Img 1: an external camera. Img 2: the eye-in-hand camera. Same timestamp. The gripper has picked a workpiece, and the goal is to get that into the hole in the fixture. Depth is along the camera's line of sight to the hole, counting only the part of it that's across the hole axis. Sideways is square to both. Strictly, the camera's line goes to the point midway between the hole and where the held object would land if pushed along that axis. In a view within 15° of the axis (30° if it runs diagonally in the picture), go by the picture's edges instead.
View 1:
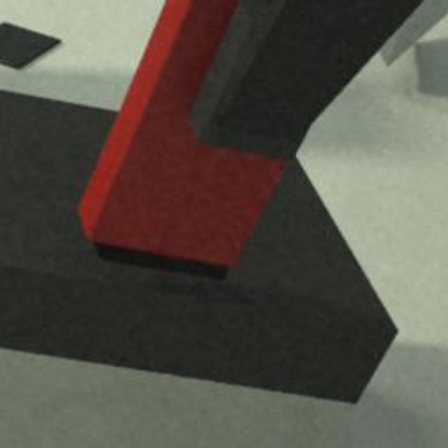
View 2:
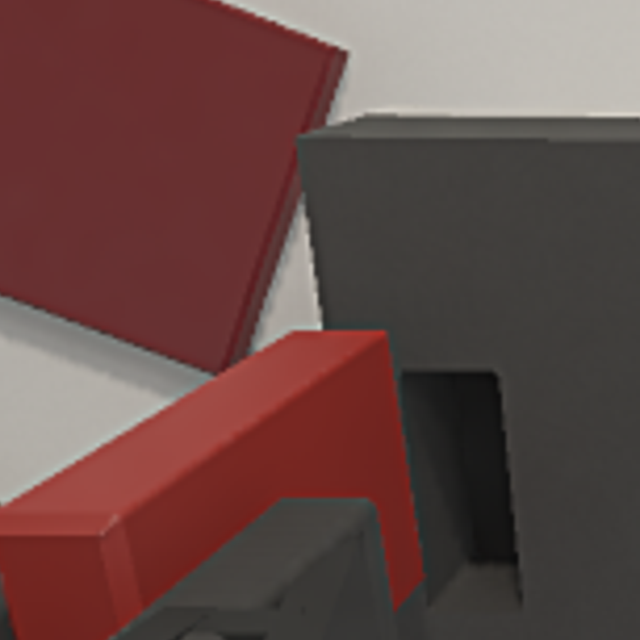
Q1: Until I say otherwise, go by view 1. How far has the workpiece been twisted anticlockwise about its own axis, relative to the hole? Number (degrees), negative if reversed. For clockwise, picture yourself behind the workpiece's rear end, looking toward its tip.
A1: 1
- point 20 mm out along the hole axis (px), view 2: (368, 595)
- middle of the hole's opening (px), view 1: (167, 256)
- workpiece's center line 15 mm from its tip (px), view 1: (196, 149)
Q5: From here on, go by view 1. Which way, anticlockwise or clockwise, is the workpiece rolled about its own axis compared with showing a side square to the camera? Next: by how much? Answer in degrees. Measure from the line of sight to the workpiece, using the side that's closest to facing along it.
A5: anticlockwise, 25°
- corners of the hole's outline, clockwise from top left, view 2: (397, 369), (498, 369), (524, 613), (428, 613)
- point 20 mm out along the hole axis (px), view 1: (220, 135)
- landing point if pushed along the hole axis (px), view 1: (140, 272)
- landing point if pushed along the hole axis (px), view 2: (387, 434)
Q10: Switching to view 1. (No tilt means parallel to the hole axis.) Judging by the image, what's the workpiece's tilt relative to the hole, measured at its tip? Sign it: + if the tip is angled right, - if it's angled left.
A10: -2°
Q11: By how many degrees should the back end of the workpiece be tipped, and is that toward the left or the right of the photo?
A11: 2°, toward the left.
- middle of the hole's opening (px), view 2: (462, 494)
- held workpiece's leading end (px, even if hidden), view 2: (363, 455)
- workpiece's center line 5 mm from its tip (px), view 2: (336, 478)
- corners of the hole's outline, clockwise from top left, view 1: (89, 228), (232, 252), (247, 284), (99, 259)
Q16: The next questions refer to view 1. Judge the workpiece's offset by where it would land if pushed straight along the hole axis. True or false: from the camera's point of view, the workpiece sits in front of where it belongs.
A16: True
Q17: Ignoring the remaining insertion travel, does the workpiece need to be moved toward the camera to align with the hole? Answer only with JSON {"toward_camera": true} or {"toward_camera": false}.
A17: {"toward_camera": false}
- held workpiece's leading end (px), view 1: (153, 242)
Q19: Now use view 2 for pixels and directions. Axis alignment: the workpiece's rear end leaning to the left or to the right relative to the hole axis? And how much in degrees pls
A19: left, 1°
